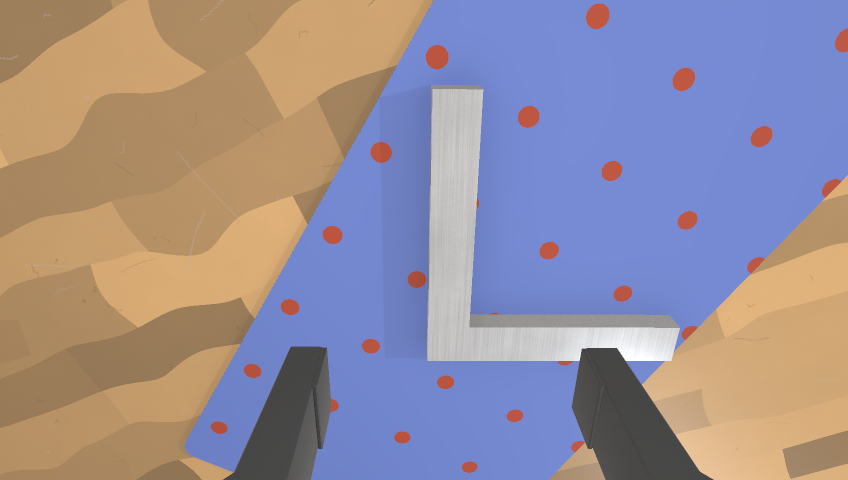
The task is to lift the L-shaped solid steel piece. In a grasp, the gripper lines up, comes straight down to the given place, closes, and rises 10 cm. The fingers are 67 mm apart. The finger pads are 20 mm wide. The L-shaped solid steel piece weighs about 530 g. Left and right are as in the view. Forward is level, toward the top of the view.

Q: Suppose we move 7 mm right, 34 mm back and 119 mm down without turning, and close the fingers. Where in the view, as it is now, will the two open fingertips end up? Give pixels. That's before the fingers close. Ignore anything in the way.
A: (383, 276) and (514, 277)

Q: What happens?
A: It's held firmly, and lifts cleanly.
